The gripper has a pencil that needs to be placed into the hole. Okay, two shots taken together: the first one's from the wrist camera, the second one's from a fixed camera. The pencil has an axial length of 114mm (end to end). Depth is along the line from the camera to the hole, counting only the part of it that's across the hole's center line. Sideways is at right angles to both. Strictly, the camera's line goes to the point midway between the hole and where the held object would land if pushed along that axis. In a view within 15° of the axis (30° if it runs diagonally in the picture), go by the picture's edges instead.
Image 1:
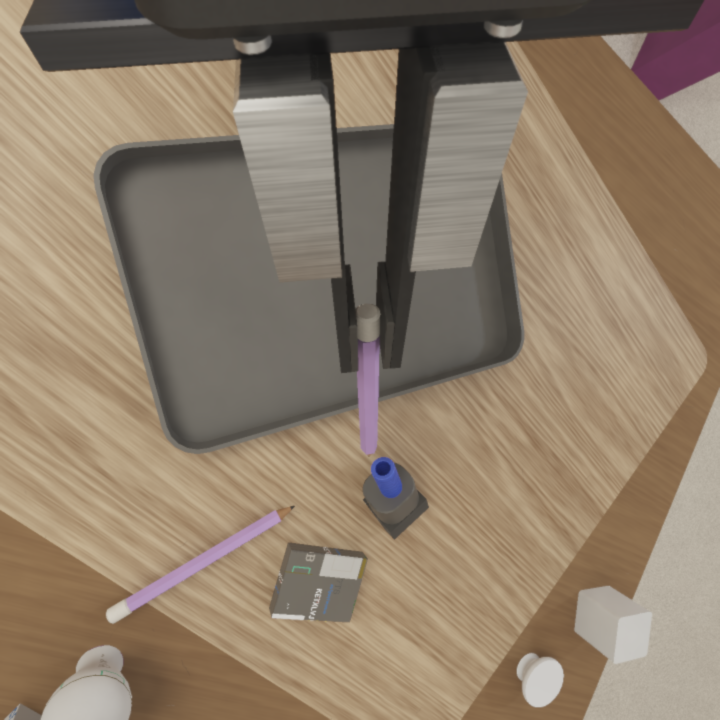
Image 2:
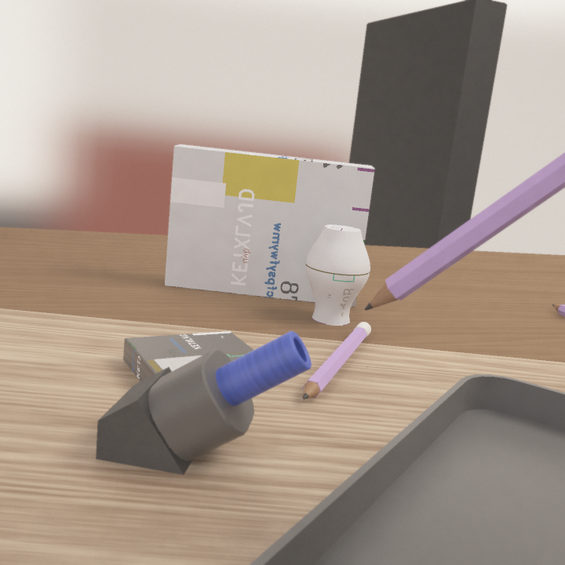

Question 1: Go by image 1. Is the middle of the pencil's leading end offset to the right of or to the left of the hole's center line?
Left
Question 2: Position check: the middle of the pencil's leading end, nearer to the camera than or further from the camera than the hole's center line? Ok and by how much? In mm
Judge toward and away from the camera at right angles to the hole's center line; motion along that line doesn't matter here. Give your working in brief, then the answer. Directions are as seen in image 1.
Image 1: leading end at (369, 456), hole at (382, 467)
Image 2: leading end at (365, 309), hole at (301, 349)
Let g be the gap along the axis, d the offset away from image 1's camera, and s the offset to the right in image 1
s ≈ -4.0 mm
In image 1 it looks 8.2 mm out along the axis: 0.44 g + 0.9 d + 0.02 s = 8.2
In image 2 it looks 24.2 mm out along the axis: 0.96 g - 0.02 d - 0.26 s = 24.2
Solving: g = 24.1 mm, d = -2.6 mm
So: Nearer, 2.6 mm
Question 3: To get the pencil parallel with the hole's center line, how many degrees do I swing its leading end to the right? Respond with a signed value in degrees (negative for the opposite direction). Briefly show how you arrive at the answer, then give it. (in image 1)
Leading end at (369, 456)
50 mm back along its center line: (368, 409)
If it were straight, that would be at (345, 406)
The difference has a component of 19.5 px to the right
At about 2.32 px/mm, that's 19.5 / 2.32 = 8.4 mm
Its tail end leans asin(8.4 / 50) = 10° that way, so its leading end points to the left
So: 10
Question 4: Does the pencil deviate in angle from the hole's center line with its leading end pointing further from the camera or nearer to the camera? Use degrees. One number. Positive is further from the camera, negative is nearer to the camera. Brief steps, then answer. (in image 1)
Leading end at (369, 456)
50 mm back along its center line: (368, 409)
If it were straight, that would be at (345, 406)
The difference has a component of 11.3 px nearer to the camera
At about 1.93 px/mm, that's 11.3 / 1.93 = 5.9 mm
Its tail end leans asin(5.9 / 50) = 7° that way, so its leading end points further from the camera
So: 7
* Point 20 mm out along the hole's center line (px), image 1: (375, 452)
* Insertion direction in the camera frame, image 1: [0.22, 0.60, 0.77]
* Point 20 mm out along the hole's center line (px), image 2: (355, 321)
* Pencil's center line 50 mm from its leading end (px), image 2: (498, 216)
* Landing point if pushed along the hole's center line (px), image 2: (301, 342)
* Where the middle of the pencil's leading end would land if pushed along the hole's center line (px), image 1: (377, 474)
